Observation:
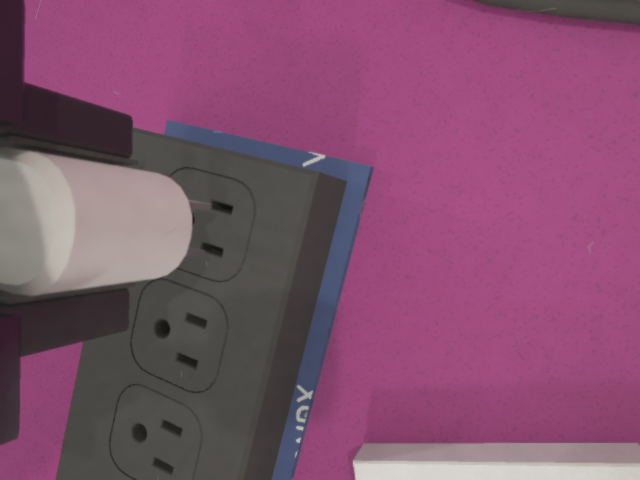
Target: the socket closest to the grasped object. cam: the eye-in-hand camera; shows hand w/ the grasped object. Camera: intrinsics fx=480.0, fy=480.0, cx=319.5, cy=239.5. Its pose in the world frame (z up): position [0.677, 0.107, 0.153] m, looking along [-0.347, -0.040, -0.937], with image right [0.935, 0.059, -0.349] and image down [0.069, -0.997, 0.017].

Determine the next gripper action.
Turn the grasped object 4° clockwise, as seen from its tail end. Then slide it straight in.
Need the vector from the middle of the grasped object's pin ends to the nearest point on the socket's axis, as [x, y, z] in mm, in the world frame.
[0.1, 0.3, 0.0]
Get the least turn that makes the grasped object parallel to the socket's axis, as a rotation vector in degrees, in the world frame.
[0, 0, 0]
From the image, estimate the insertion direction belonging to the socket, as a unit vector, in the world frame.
[0.00, 0.00, -1.00]
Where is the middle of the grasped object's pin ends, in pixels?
[183, 224]
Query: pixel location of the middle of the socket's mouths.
[201, 223]
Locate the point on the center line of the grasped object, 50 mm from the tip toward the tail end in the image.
[12, 220]
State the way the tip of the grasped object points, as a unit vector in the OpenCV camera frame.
[0.35, -0.02, 0.94]
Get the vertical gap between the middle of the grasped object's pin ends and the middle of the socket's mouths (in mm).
8.8 mm
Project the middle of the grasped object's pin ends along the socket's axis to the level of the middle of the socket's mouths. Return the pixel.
[201, 224]
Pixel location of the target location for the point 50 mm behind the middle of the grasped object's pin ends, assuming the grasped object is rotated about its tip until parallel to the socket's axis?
[12, 220]
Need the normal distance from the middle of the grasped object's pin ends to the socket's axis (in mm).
0.3 mm
